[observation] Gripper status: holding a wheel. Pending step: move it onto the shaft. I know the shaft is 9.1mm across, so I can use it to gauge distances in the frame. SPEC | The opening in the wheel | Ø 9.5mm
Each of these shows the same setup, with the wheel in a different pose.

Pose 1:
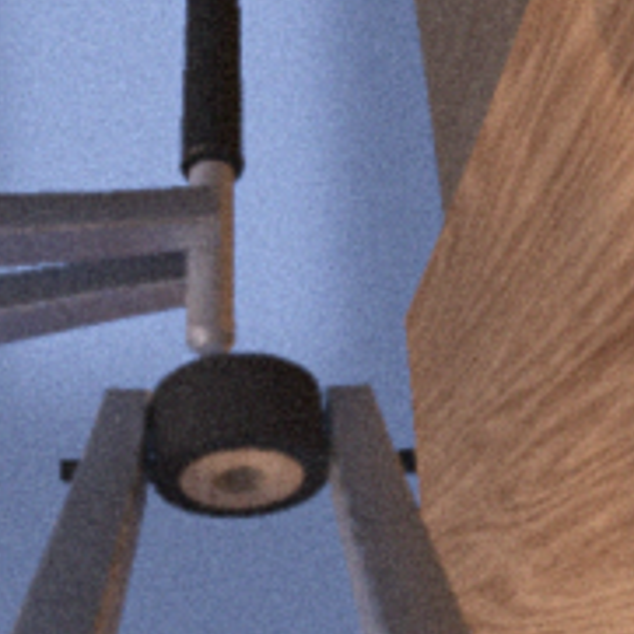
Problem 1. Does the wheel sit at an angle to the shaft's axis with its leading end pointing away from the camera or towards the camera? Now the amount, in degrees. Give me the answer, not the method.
0°
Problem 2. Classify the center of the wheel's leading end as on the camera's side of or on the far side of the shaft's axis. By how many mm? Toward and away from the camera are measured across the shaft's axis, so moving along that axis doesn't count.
3 mm to the camera's side
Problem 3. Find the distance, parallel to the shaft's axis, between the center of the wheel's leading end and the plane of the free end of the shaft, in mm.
12 mm

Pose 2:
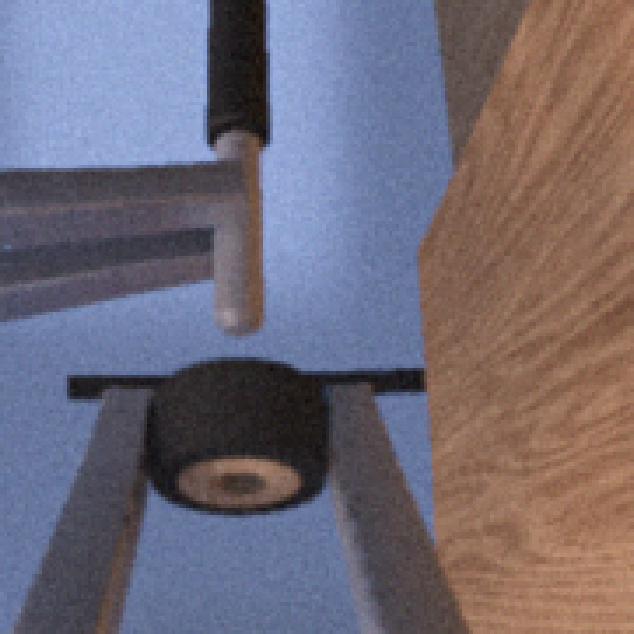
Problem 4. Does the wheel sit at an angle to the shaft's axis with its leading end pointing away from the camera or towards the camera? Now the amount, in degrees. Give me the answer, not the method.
0°
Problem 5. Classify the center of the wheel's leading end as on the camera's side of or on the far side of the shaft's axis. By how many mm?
0 mm
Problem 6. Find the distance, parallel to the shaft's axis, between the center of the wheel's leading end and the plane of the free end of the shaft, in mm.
13 mm

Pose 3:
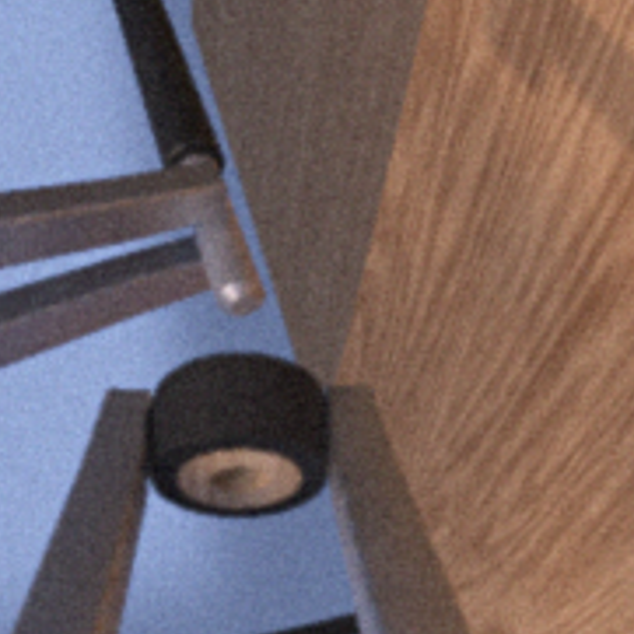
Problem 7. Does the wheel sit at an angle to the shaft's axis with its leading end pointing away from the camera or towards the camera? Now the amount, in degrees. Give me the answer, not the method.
8° towards
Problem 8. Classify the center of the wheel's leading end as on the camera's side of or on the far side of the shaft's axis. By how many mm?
2 mm to the far side
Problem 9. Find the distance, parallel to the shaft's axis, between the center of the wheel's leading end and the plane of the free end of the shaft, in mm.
19 mm

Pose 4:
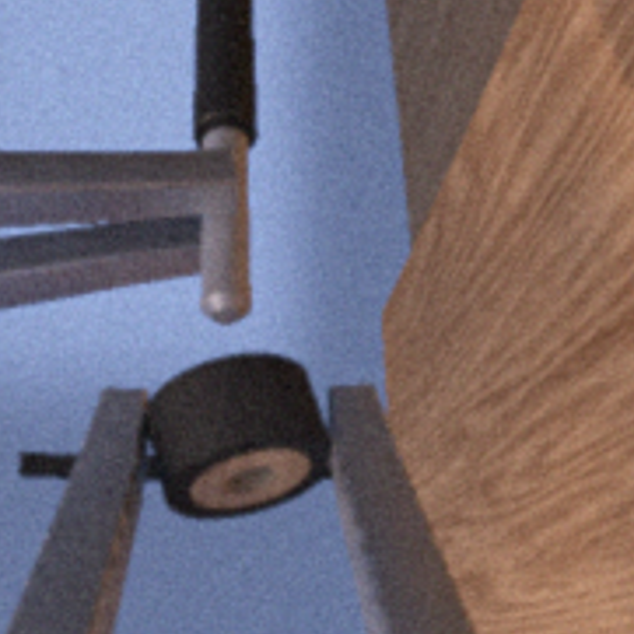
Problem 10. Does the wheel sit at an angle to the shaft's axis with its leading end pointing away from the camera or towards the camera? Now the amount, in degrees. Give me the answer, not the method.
3° towards
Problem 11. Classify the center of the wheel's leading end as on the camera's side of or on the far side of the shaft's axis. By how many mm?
4 mm to the far side
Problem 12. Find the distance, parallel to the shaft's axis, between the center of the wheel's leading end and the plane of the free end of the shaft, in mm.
14 mm
